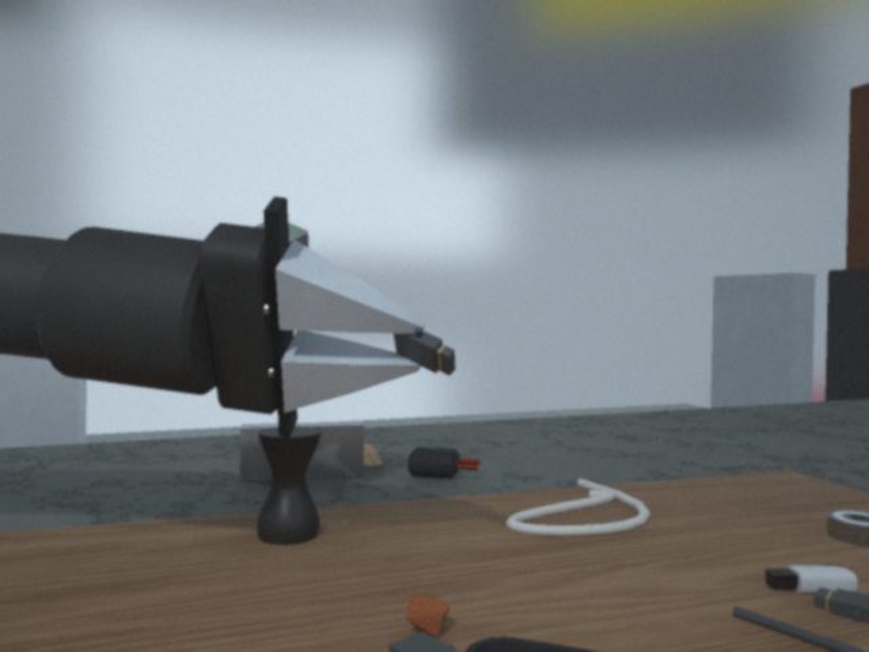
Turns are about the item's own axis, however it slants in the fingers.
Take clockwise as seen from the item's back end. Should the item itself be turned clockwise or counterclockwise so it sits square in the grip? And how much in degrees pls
counterclockwise, 14 degrees

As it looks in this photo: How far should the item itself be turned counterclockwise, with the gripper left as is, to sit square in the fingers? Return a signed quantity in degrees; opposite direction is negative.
-14

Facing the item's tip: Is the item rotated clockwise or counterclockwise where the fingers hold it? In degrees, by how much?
counterclockwise, 14 degrees
